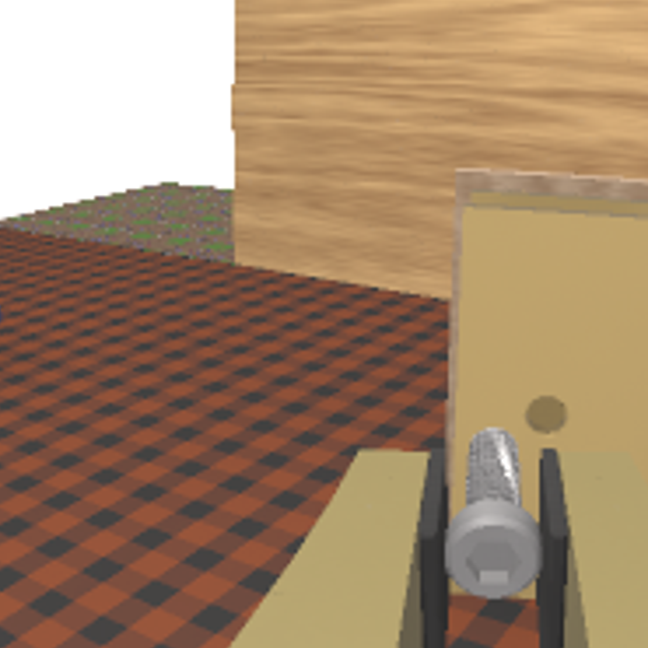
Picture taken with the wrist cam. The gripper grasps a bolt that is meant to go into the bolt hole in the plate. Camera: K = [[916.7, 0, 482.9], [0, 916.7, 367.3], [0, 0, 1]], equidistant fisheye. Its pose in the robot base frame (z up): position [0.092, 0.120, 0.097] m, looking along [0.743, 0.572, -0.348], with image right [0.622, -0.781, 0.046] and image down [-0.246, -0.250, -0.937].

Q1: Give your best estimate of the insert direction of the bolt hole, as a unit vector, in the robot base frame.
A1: [0.82, 0.57, 0.00]
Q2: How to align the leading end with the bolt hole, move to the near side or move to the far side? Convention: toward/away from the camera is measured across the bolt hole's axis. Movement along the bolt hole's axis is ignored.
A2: Far side
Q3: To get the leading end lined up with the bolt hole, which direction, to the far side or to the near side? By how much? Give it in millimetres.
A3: Far side, 12 mm
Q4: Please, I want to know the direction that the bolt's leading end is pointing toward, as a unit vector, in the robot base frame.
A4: [0.79, 0.61, 0.00]
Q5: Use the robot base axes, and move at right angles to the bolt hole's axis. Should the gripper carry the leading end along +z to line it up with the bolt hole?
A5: No
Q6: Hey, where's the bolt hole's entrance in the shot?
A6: (546, 416)
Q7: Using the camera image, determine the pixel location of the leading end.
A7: (493, 449)
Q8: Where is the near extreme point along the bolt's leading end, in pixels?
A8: (494, 427)
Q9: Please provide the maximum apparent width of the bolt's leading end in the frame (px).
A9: 48 px
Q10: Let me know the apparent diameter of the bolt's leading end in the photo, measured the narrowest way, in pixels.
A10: 44 px
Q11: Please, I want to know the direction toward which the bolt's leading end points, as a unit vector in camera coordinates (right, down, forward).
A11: [0.01, -0.35, 0.94]
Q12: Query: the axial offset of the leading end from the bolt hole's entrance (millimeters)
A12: 40 mm
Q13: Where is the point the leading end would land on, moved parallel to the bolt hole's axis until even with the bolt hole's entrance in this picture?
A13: (507, 342)
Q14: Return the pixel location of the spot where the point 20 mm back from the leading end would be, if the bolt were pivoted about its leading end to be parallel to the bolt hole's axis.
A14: (482, 535)
